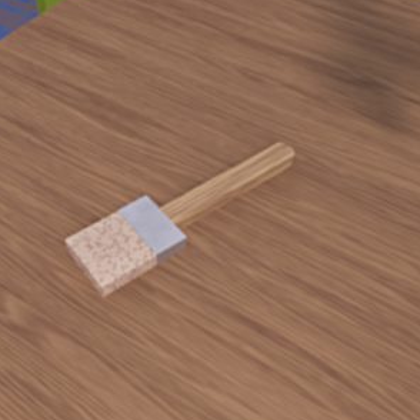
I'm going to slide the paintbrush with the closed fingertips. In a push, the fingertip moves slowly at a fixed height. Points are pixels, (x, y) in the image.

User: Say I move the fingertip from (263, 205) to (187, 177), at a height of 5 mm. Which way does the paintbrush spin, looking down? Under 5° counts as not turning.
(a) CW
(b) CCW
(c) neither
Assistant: b
